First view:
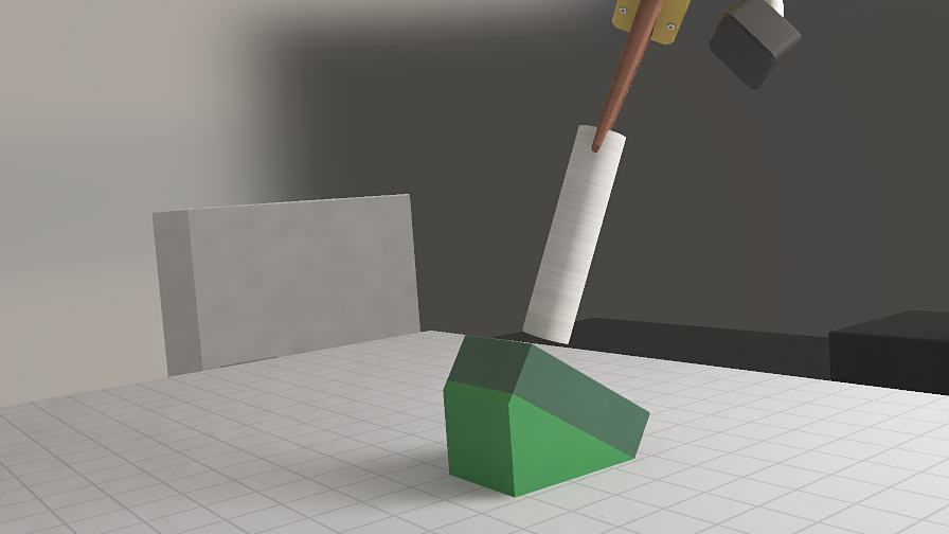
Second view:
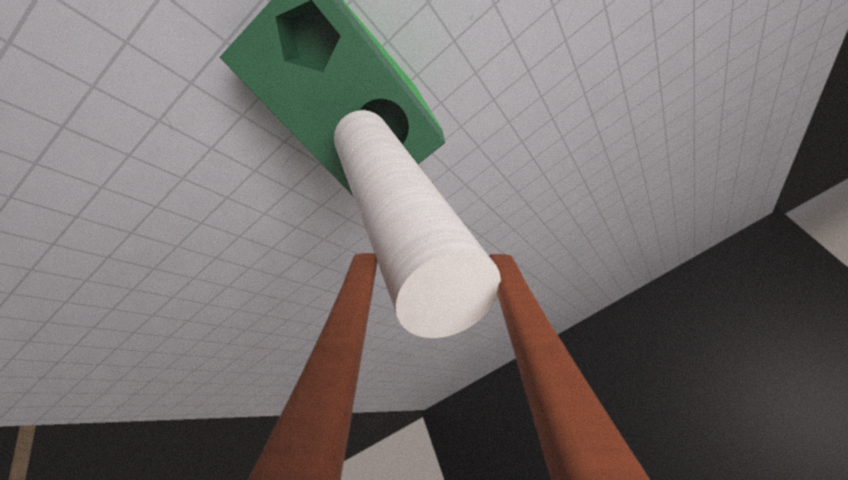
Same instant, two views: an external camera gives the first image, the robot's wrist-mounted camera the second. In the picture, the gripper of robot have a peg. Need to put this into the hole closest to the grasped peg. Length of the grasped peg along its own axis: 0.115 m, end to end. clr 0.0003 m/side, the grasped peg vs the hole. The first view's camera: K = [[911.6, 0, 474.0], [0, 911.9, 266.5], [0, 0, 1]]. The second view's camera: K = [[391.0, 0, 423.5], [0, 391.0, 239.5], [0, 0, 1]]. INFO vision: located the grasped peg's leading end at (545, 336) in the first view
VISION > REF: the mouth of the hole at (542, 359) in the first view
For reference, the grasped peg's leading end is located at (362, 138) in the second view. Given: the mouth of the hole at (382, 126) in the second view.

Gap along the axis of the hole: 14.0 mm
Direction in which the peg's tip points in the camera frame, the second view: [-0.30, -0.53, 0.79]
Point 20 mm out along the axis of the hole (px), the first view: (555, 325)
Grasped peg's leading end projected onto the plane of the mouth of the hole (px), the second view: (365, 132)
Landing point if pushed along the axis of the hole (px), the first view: (536, 360)

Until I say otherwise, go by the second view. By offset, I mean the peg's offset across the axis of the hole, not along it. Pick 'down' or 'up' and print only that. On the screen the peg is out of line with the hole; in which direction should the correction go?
up
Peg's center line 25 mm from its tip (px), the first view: (557, 292)
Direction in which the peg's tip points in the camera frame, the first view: [-0.27, 0.96, 0.03]

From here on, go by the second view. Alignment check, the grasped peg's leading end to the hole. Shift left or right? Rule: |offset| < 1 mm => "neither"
Right

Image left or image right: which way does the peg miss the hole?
Image left
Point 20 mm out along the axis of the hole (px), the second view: (378, 136)

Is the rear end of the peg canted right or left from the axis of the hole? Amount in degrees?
Right, 17°

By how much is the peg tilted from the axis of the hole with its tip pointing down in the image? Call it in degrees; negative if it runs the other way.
-5

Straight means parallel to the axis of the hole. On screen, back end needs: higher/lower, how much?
Higher, 5°
